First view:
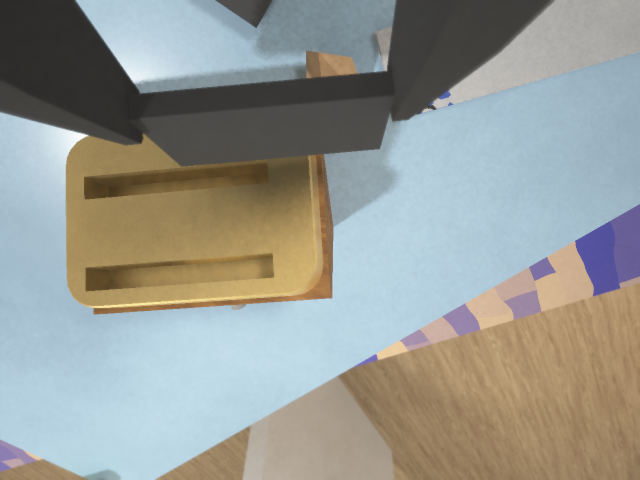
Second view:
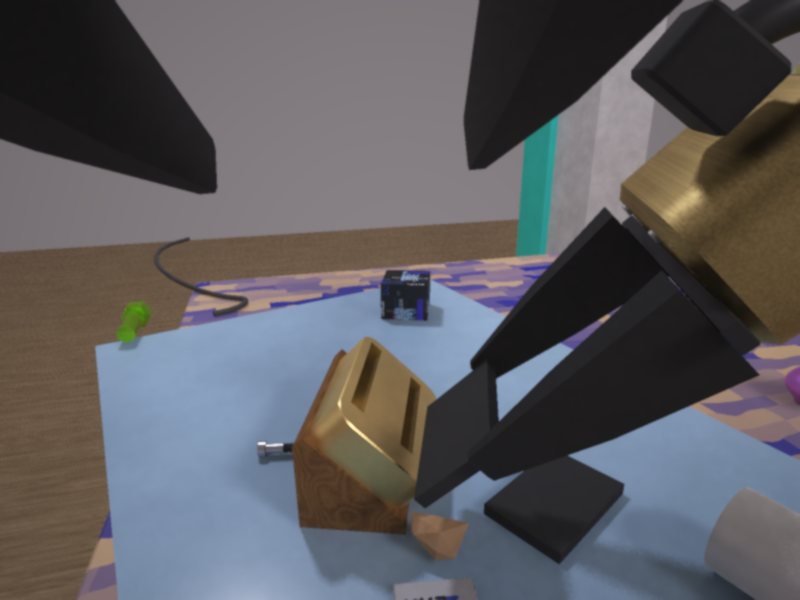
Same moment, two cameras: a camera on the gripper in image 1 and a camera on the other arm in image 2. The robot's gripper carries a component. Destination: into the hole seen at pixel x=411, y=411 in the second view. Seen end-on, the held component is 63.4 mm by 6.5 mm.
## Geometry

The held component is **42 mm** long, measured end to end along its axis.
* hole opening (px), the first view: [174, 179]
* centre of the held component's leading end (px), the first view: [279, 148]
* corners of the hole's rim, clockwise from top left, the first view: [83, 176], [267, 159], [268, 183], [84, 199]
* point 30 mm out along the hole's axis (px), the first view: [134, 155]
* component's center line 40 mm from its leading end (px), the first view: [261, 98]
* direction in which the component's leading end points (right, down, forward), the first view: [0.03, 0.11, 0.99]
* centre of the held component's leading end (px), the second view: [425, 452]
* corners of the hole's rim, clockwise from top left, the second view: [410, 376], [420, 385], [412, 454], [400, 444]
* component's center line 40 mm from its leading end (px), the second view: [489, 404]
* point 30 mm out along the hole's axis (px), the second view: [451, 377]
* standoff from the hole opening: 9.4 mm
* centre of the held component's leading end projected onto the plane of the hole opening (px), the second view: [412, 463]
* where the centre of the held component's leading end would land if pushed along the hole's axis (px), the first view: [284, 156]
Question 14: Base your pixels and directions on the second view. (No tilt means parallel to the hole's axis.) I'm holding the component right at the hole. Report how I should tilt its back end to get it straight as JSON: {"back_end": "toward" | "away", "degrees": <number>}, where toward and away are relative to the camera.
{"back_end": "away", "degrees": 4}
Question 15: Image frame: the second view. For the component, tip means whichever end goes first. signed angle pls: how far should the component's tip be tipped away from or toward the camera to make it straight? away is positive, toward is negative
-4°
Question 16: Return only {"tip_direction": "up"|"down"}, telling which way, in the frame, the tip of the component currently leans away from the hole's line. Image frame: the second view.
{"tip_direction": "up"}
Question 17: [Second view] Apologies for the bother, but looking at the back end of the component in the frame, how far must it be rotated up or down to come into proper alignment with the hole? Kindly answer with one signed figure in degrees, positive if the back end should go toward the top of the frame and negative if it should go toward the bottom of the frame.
+2°
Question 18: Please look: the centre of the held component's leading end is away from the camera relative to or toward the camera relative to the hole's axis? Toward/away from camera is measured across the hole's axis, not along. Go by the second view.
toward
